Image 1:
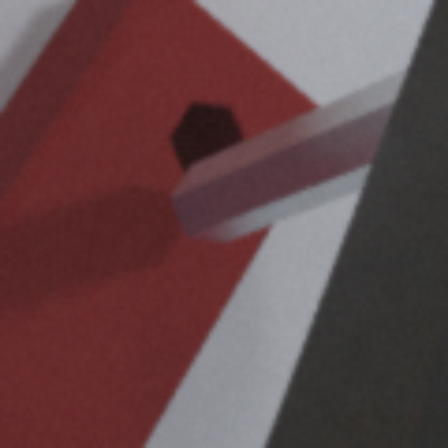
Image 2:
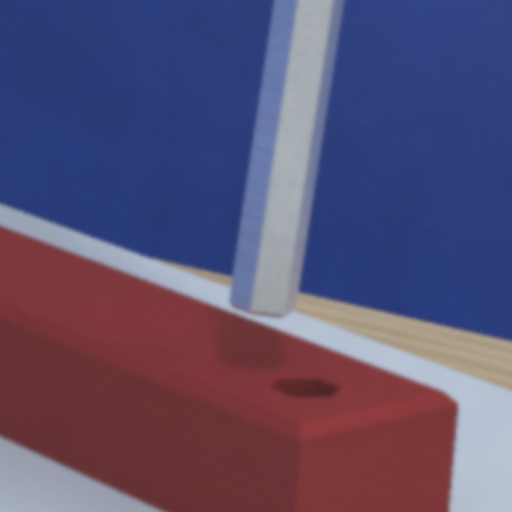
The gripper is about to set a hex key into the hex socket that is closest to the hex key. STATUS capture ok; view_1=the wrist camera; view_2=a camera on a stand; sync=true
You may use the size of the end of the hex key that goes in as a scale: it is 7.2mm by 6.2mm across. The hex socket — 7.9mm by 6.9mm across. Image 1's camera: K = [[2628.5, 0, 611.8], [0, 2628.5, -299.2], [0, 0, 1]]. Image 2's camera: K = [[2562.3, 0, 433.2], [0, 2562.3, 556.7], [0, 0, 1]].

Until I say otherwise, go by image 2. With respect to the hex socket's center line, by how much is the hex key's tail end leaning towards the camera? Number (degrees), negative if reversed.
-6
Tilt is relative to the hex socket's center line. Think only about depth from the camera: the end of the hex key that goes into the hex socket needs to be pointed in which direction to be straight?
Away from the camera
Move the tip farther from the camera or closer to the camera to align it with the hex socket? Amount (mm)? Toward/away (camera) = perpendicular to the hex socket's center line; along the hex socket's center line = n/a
Closer, 5.1 mm
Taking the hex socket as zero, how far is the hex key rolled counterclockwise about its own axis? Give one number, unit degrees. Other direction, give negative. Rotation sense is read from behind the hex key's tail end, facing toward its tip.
-2
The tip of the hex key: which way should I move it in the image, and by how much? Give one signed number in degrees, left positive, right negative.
-5°
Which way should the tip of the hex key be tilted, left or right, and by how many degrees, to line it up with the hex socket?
Right, 5 degrees
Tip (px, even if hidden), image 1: x=206, y=204
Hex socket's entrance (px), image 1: x=210, y=143
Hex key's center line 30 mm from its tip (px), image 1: x=362, y=139
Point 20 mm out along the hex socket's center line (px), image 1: x=331, y=116
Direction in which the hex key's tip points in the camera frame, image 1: [-0.52, 0.32, 0.79]
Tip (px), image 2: x=261, y=311
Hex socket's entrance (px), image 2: x=304, y=385
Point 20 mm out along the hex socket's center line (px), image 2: x=317, y=198
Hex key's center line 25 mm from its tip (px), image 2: x=297, y=74
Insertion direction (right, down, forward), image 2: [-0.08, 0.93, 0.36]
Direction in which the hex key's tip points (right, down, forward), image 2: [-0.17, 0.95, 0.26]
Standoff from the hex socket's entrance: 6.3 mm
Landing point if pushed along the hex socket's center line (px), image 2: x=257, y=368
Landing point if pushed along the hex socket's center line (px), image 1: x=170, y=211
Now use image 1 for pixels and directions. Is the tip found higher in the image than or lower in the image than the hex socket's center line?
Lower
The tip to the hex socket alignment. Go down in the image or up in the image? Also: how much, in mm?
Up, 5.1 mm
